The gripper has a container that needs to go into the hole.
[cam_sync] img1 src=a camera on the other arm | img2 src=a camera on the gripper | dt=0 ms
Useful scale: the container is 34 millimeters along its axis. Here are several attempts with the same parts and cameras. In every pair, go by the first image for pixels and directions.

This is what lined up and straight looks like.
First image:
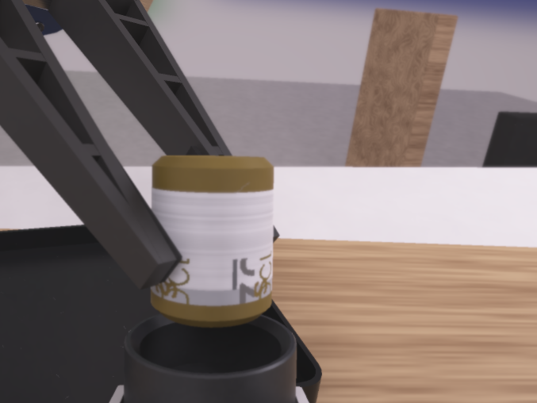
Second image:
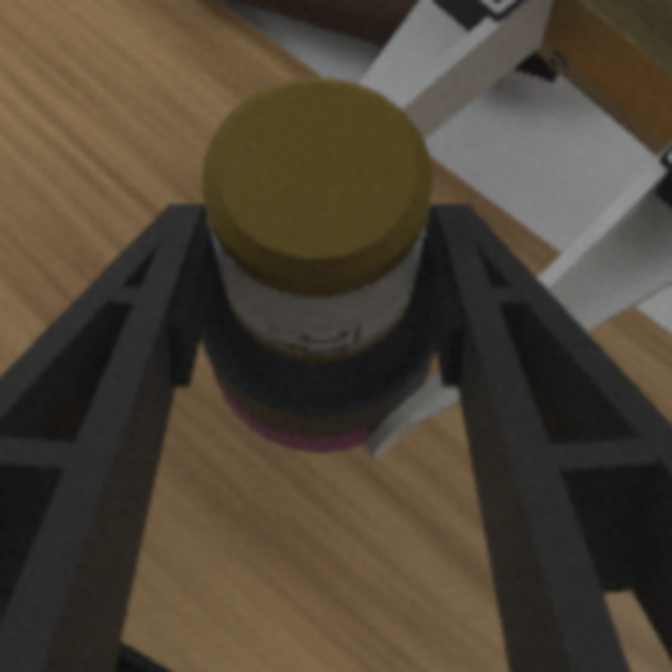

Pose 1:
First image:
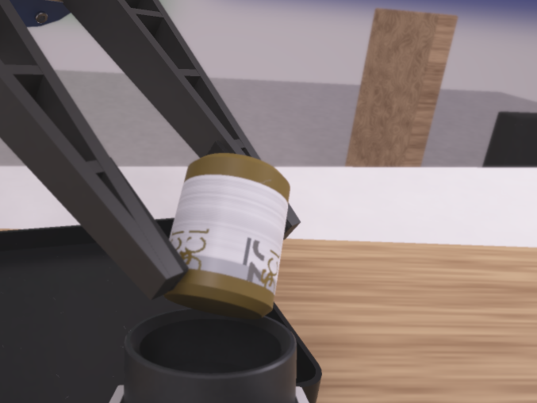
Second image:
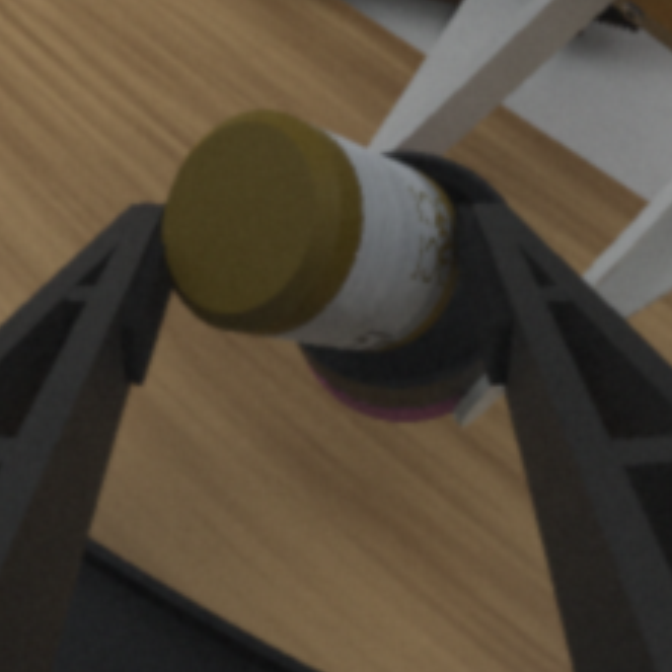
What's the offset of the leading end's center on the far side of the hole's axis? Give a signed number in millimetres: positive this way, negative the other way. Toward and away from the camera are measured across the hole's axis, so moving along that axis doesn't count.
2.3

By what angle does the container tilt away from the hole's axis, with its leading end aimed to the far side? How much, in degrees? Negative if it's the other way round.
-27

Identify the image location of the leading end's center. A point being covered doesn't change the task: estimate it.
(212, 307)

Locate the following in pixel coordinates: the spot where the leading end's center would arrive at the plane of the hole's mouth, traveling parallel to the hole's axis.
(212, 331)

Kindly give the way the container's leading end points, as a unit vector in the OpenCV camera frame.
[-0.20, 0.89, -0.41]

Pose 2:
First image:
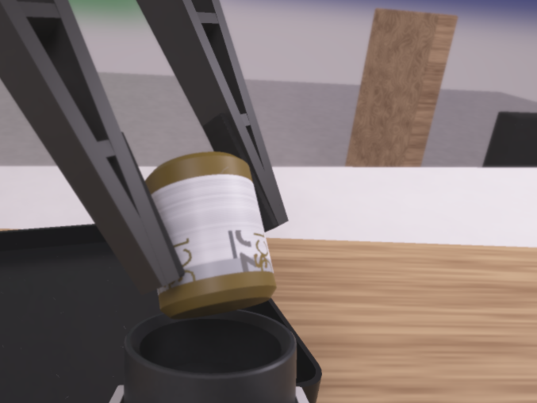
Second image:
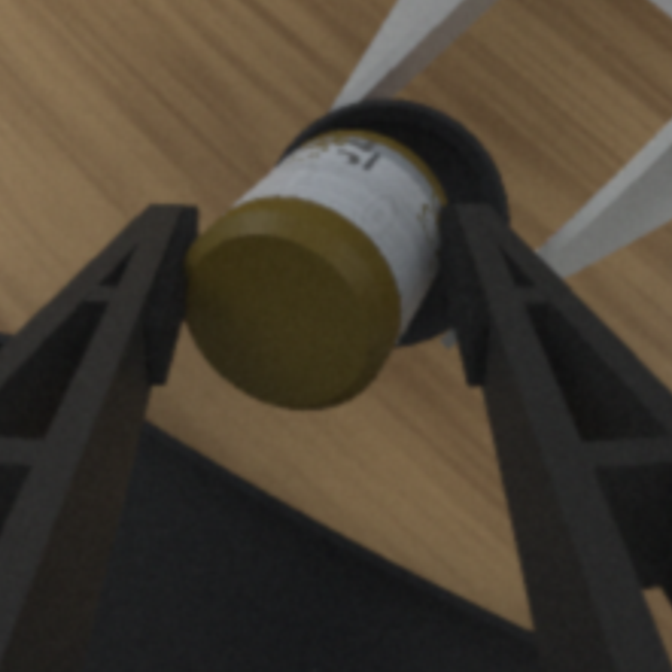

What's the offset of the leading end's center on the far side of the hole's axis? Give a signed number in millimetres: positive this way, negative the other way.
0.9

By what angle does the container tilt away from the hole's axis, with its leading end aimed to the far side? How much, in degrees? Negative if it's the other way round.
-25

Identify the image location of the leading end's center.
(220, 308)

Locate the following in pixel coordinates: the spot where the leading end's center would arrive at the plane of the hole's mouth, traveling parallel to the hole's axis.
(220, 334)

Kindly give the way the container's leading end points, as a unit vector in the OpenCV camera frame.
[0.18, 0.91, -0.38]

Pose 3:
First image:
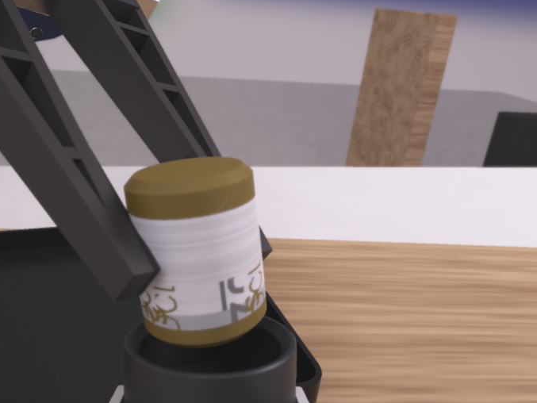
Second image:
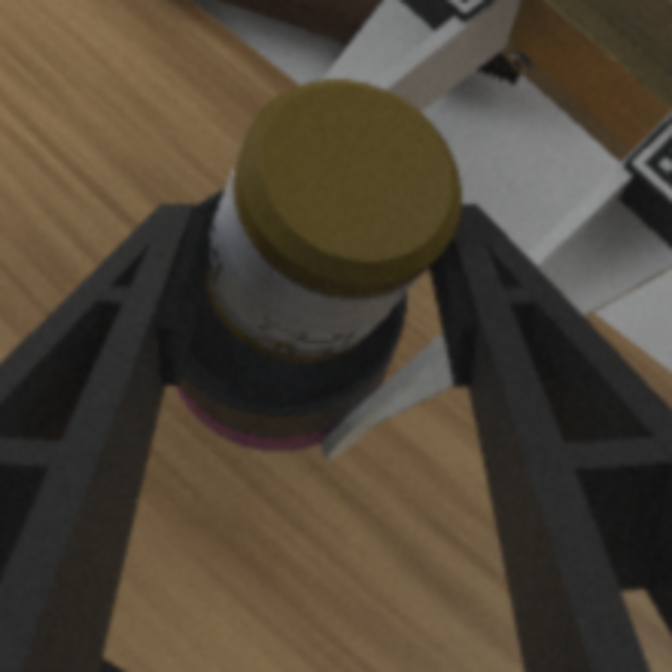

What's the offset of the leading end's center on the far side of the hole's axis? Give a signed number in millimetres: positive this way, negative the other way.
-1.8

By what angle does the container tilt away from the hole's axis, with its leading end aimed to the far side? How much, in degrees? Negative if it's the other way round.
9

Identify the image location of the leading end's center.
(206, 318)

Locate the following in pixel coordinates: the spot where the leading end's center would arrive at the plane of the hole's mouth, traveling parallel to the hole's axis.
(206, 338)

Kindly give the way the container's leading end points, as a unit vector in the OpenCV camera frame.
[0.11, 0.98, 0.19]

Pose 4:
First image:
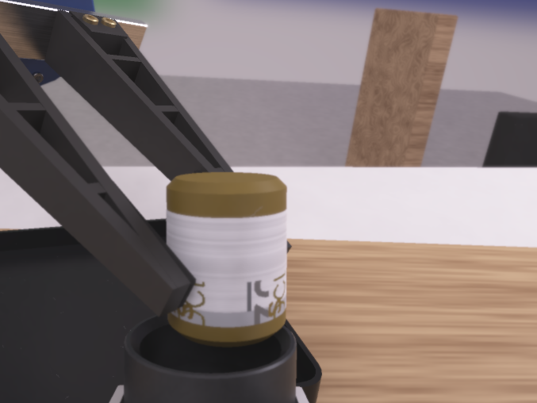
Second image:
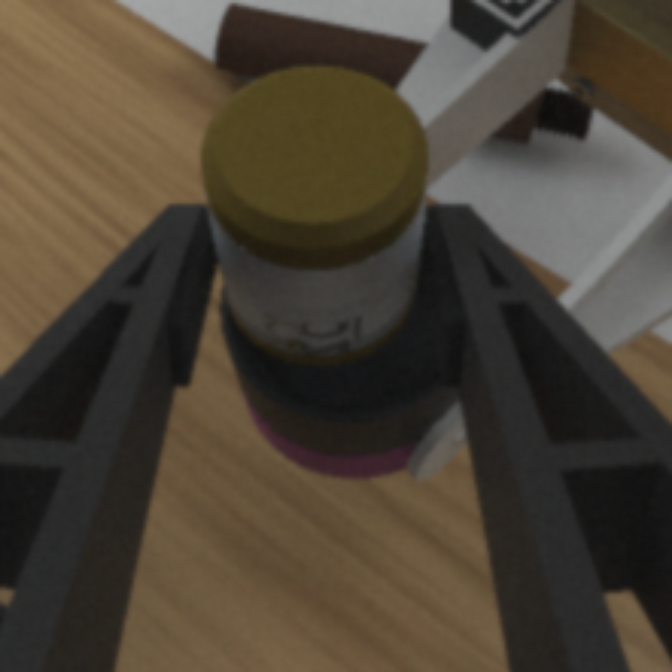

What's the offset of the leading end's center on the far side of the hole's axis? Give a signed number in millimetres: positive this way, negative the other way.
2.4

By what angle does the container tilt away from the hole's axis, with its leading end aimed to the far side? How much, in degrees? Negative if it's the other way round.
2

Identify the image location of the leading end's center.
(226, 323)

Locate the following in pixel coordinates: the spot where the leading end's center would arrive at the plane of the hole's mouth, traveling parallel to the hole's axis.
(226, 331)

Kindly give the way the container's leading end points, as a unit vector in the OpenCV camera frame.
[0.00, 1.00, 0.08]

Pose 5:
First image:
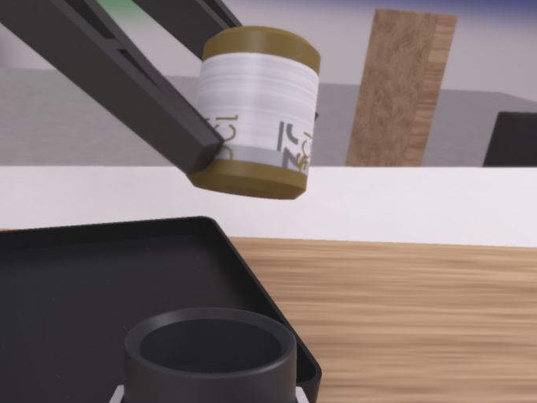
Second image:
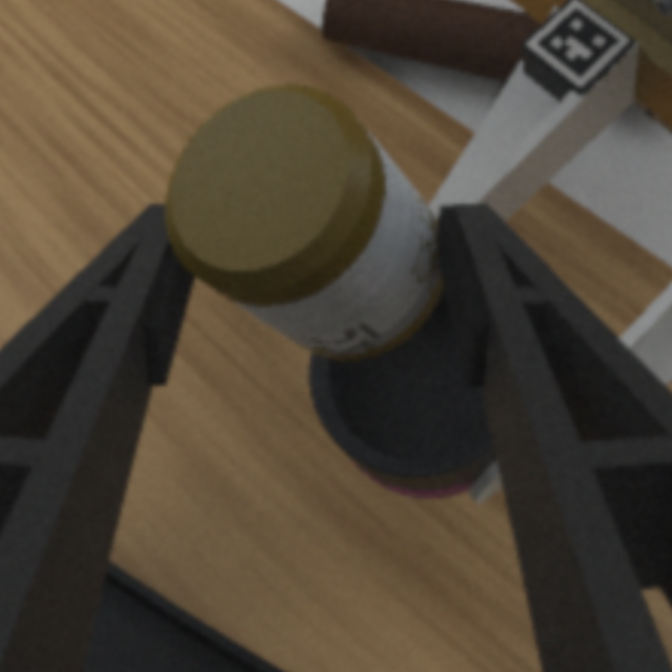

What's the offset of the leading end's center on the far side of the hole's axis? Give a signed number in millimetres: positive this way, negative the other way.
0.3

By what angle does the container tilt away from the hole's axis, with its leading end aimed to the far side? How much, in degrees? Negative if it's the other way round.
-10

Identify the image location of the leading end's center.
(244, 192)

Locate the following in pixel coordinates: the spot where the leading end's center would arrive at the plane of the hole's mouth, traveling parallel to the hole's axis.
(241, 335)

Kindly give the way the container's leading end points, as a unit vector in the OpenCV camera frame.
[-0.13, 0.98, -0.13]
